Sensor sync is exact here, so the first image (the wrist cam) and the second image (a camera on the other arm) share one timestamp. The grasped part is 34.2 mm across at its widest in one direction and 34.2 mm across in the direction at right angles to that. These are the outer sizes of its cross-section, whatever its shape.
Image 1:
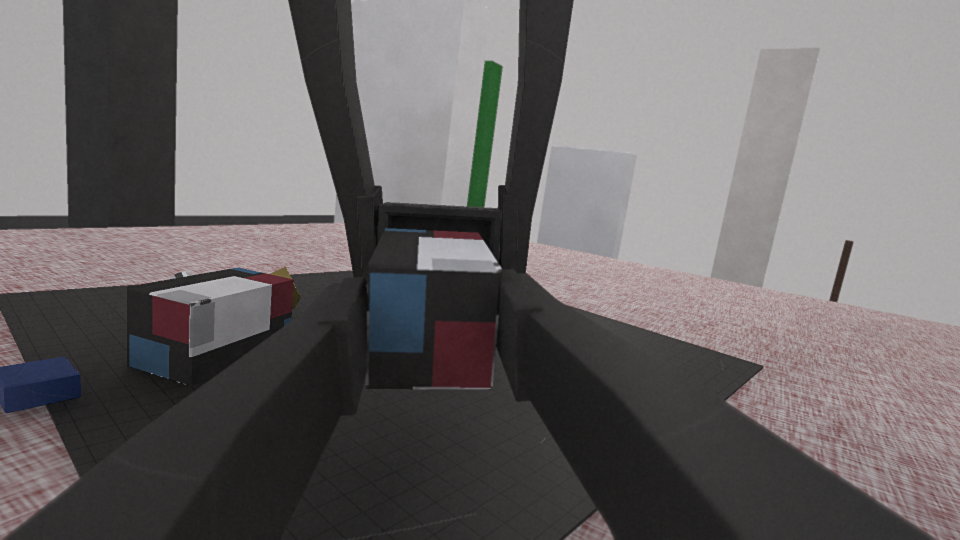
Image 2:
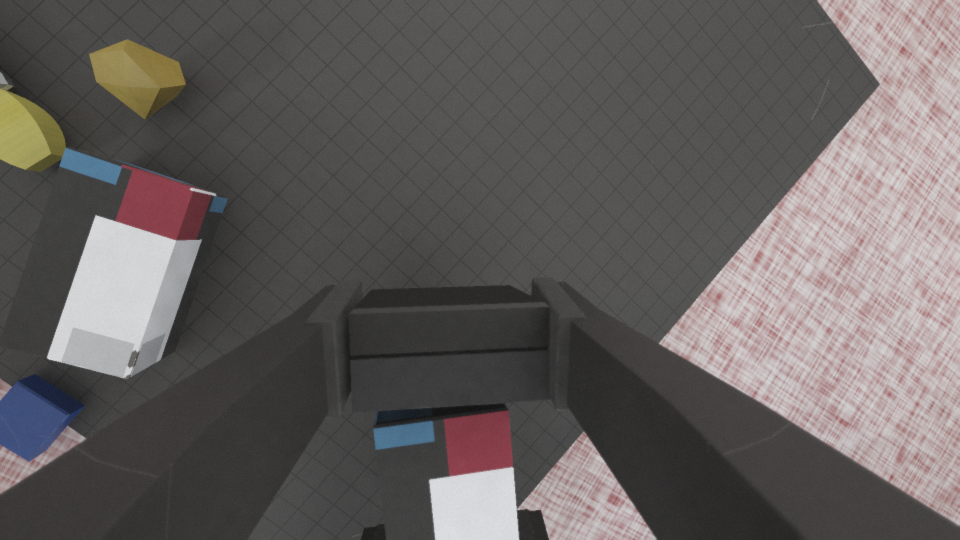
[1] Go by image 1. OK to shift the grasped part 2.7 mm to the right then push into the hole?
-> No. Tilt the grasped part's rear end 4° to the left and 3° toward the top of the picture, pivoting on its leading end. Then make that move, and slide it straight in.
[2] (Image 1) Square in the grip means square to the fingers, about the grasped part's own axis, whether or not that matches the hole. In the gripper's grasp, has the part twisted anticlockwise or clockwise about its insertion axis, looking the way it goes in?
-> Clockwise
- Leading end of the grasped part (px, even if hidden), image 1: x=430, y=275
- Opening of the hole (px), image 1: x=438, y=269
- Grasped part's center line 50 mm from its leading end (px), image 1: x=432, y=318
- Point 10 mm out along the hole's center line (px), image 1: x=436, y=274
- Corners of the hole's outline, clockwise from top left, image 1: x=387, y=215, x=491, y=220, x=485, y=320, x=385, y=316
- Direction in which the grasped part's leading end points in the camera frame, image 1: [-0.11, -0.24, 0.97]
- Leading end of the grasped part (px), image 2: x=438, y=392
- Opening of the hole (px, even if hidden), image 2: x=447, y=379
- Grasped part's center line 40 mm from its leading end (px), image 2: x=450, y=522
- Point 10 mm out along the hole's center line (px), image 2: x=448, y=414
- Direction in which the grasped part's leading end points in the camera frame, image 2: [-0.08, -0.99, -0.13]
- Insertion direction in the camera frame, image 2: [-0.02, -1.00, -0.06]
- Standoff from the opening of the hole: 4.2 mm
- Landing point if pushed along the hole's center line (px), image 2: x=437, y=378
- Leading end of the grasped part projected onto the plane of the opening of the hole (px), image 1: x=430, y=272
